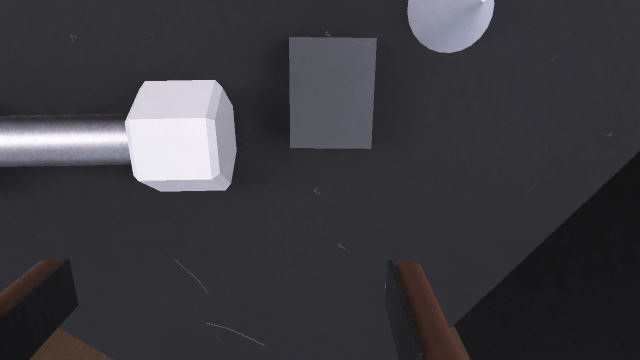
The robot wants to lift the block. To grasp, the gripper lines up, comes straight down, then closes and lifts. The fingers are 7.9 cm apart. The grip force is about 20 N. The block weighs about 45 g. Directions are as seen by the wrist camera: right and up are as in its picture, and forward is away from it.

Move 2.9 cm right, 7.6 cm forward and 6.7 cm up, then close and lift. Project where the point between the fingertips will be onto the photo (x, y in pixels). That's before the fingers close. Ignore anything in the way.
(333, 85)

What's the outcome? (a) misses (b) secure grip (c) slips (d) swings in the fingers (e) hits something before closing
a
